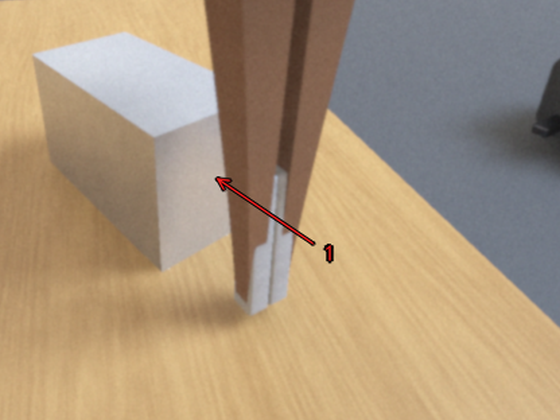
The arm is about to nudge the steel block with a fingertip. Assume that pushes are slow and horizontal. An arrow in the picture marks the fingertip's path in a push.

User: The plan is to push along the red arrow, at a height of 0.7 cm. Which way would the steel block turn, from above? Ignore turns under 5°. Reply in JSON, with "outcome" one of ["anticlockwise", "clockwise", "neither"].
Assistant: {"outcome": "anticlockwise"}
